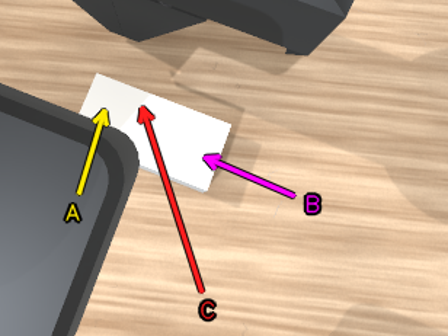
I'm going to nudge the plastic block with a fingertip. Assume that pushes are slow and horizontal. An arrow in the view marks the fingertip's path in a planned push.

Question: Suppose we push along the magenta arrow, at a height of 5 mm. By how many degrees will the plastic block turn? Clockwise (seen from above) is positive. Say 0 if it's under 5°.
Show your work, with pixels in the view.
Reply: The push goes from (293, 195) to (205, 157).
In the view, it goes mostly left.
The center of mass is at (150, 133).
The push's line passes through the center of mass.
Pushing left, through the center of mass, slides it with almost no turn.
Answer: 0
